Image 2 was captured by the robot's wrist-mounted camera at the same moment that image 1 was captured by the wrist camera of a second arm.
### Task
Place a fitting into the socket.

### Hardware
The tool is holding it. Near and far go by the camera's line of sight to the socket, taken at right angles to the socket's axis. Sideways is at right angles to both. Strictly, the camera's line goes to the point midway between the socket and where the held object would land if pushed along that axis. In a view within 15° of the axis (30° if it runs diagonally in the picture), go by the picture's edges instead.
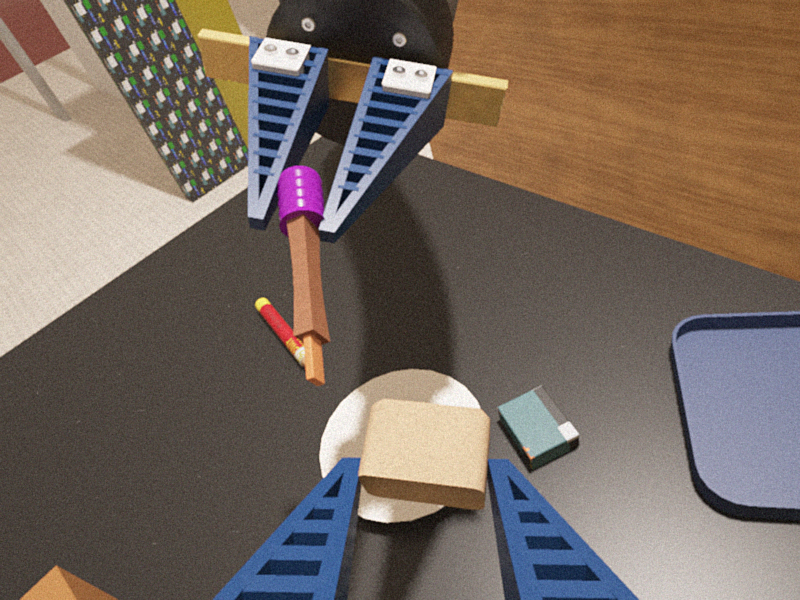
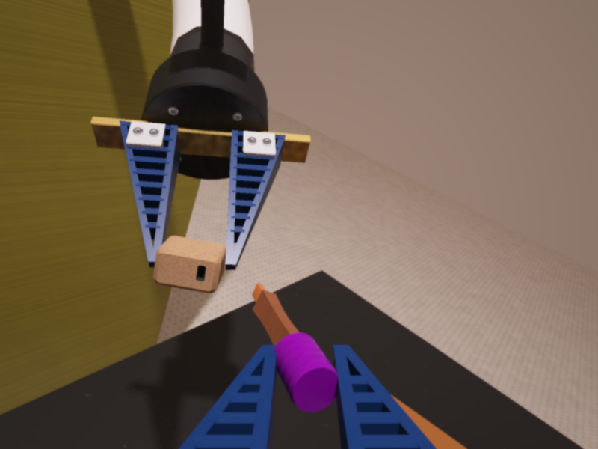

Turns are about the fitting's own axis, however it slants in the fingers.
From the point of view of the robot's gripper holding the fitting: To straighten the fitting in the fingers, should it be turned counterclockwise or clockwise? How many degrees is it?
27.6° counterclockwise
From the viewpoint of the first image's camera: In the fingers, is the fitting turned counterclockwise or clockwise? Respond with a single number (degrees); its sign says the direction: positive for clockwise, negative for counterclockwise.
-27.6
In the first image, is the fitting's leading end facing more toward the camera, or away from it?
Toward
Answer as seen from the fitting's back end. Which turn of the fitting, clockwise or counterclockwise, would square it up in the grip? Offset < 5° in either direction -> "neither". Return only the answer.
Counterclockwise
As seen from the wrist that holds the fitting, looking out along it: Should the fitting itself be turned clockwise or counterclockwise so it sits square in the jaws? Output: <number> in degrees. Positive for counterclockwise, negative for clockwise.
27.6
